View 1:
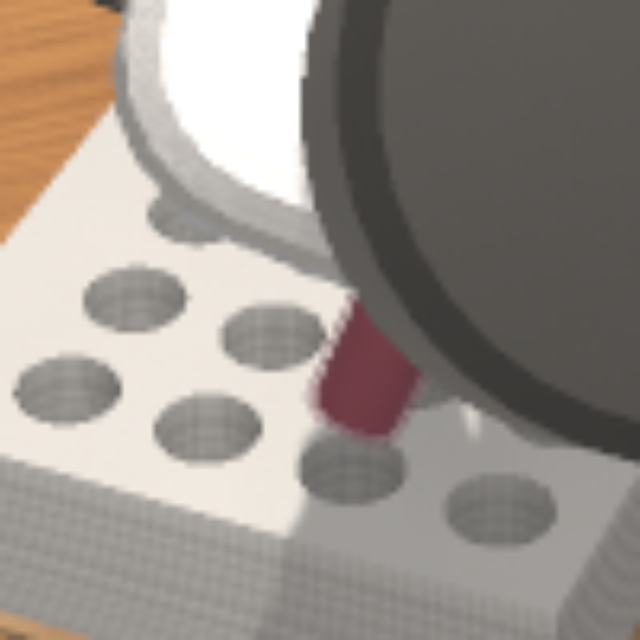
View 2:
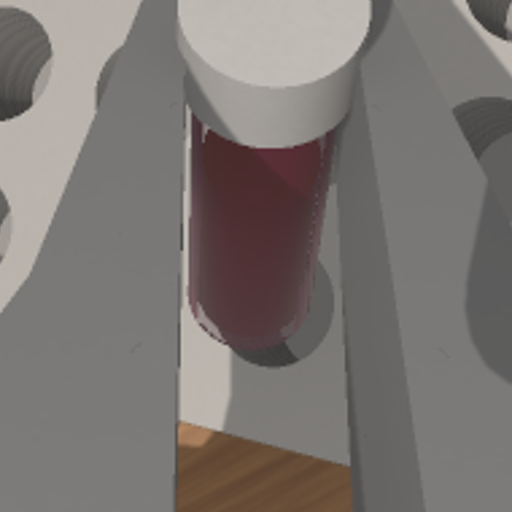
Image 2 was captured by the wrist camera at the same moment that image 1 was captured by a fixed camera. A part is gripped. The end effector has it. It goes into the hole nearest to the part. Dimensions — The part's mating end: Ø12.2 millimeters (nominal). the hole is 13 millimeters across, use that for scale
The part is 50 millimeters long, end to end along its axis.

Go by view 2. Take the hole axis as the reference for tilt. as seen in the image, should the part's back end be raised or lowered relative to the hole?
it should be lowered.

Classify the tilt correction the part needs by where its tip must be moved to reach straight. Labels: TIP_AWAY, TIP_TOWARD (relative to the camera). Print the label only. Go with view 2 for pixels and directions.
TIP_TOWARD
